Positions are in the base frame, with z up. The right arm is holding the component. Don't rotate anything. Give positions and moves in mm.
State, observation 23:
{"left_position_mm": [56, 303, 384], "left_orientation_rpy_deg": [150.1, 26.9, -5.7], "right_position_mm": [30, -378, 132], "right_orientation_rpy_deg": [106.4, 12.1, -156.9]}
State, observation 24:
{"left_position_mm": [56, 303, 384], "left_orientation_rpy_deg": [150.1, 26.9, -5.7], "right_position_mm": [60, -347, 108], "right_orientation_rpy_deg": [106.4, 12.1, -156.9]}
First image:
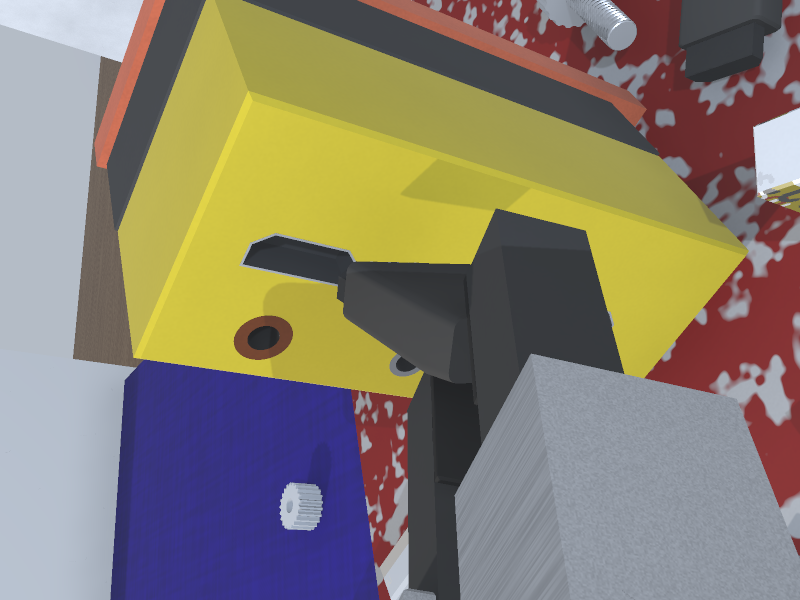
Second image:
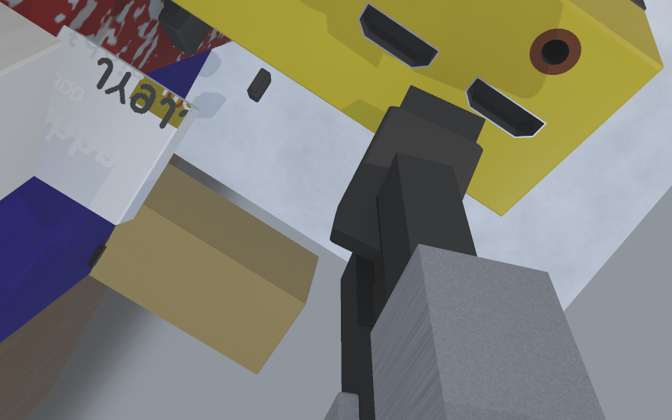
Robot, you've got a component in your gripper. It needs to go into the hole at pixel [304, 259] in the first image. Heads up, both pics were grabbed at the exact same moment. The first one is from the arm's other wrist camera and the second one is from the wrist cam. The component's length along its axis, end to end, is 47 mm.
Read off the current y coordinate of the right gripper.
-347 mm
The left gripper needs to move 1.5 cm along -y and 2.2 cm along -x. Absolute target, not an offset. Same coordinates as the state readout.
[34, 288, 384]
